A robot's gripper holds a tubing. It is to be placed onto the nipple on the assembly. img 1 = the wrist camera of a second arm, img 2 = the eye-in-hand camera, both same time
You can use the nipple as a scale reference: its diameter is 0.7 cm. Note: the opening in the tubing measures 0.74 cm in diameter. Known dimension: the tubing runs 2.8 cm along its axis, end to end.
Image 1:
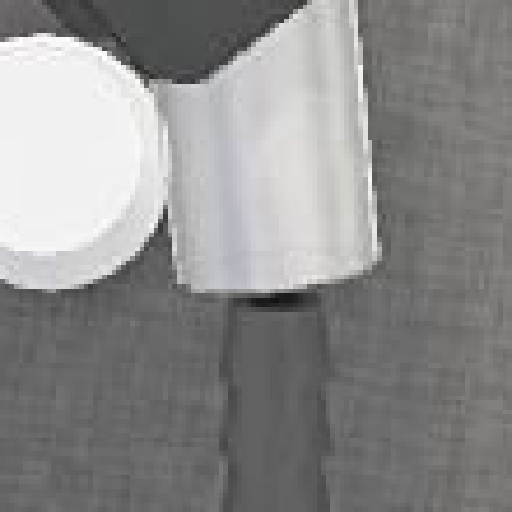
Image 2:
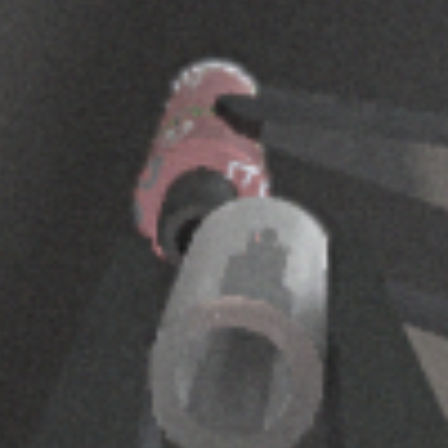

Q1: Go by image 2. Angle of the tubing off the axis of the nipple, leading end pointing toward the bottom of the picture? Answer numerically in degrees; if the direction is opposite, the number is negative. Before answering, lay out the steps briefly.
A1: Leading end at (259, 267)
20 mm back along its center line: (242, 345)
If it were straight, that would be at (263, 318)
The difference has a component of 27.2 px toward the bottom of the picture
At about 14.55 px/mm, that's 27.2 / 14.55 = 1.9 mm
Its back end leans asin(1.9 / 20) = 5° that way, so its leading end points toward the top of the picture
Answer: -5
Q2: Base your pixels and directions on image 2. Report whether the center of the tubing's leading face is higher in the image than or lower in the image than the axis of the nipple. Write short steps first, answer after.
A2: Leading end at (259, 267), nipple at (197, 239)
Gap along the axis ≈ 3.2 mm
Pushed straight on, it lands at (259, 260)
Its miss has a component of 20.2 px toward the bottom of the picture
Scale that way ≈ 12.46 px/mm
Offset = 20.2 / 12.46 = 1.6 mm
Answer: lower
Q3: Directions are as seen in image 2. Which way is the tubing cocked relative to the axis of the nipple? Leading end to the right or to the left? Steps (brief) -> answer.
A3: Leading end at (259, 267)
20 mm back along its center line: (242, 345)
If it were straight, that would be at (263, 318)
The difference has a component of 20.9 px to the left
At about 14.81 px/mm, that's 20.9 / 14.81 = 1.4 mm
Its back end leans asin(1.4 / 20) = 4° that way, so its leading end points to the right
Answer: right
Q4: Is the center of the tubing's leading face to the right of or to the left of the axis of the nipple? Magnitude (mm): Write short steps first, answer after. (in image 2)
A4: Leading end at (259, 267), nipple at (197, 239)
Gap along the axis ≈ 3.2 mm
Pushed straight on, it lands at (259, 260)
Its miss has a component of 61.9 px to the right
Scale that way ≈ 12.62 px/mm
Offset = 61.9 / 12.62 = 4.9 mm
Answer: 4.9 mm right
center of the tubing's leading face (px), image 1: (278, 269)
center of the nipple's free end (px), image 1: (276, 299)
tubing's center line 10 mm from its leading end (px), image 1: (257, 87)
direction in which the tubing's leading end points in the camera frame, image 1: [0.11, 0.90, 0.41]
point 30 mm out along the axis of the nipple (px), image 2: (188, 314)
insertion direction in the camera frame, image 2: [0.01, -0.11, 0.99]
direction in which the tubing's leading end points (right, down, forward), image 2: [0.08, -0.21, 0.98]
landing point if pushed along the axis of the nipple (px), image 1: (278, 324)
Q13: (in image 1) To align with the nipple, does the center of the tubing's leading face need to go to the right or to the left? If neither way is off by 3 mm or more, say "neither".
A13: neither
